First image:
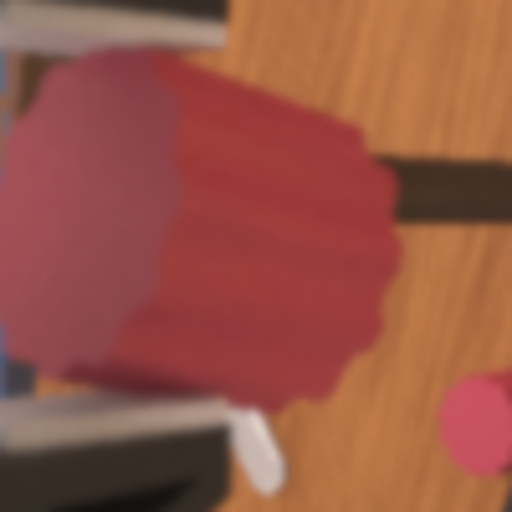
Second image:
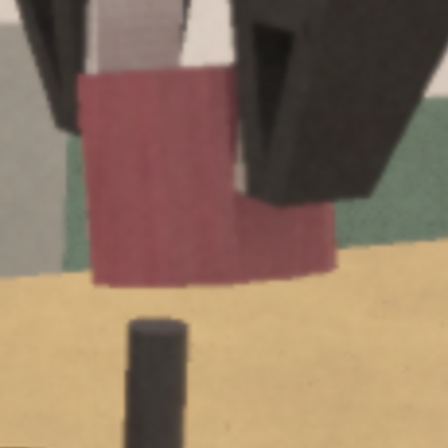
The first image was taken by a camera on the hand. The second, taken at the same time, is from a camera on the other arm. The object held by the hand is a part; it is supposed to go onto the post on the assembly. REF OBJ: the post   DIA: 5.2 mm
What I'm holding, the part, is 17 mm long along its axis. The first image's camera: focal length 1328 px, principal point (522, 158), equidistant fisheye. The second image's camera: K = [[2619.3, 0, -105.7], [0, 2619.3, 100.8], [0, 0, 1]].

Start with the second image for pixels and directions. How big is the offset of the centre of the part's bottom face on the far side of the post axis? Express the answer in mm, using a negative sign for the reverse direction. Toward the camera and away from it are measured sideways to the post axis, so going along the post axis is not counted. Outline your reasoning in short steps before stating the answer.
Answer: The second image: leading end at (214, 275), post at (158, 325)
The first image: leading end at (288, 261), post at (325, 188)
Let g be the gap along the axis, d the offset away from the second image's camera, and s the offset to the right in the second image
s ≈ 4.5 mm
In the second image it looks 4.3 mm out along the axis: 0.96 g + 0.27 d = 4.3
In the first image it looks 4.9 mm across the axis (down is positive): -0.83 d + 0.55 s = 4.9
Solving: g = 5.3 mm, d = -2.9 mm
Answer: -2.9
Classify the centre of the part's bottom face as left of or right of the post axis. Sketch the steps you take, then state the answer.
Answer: Leading end at (214, 275), post at (158, 325)
Gap along the axis ≈ 5.4 mm
Pushed straight on, it lands at (211, 337)
Its miss has a component of 53.8 px right
Scale that way ≈ 11.96 px/mm
Offset = 53.8 / 11.96 = 4.5 mm
Answer: Right
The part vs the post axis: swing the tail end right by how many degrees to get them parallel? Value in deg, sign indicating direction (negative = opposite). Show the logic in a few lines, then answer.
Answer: Leading end at (214, 275)
10 mm back along its center line: (206, 155)
If it were straight, that would be at (220, 158)
The difference has a component of 13.9 px left
At about 12.17 px/mm, that's 13.9 / 12.17 = 1.1 mm
Its tail end leans asin(1.1 / 10) = 6° that way, so its leading end points right
Answer: 6
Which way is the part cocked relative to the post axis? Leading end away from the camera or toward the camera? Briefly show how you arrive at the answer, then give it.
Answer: If it were straight, the part would be seen about 75° from end-on
It's seen about 85° from end-on
Its tail end leans 85 - 75 = 10° away from the camera, so its leading end points toward the camera
Answer: Toward
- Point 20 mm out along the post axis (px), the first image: (88, 183)
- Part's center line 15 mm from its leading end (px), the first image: (107, 214)
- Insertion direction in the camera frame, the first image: [0.61, 0.03, 0.79]
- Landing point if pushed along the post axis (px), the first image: (345, 260)
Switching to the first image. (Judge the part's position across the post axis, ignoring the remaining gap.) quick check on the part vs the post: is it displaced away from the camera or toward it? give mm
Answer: toward the camera, 2.0 mm
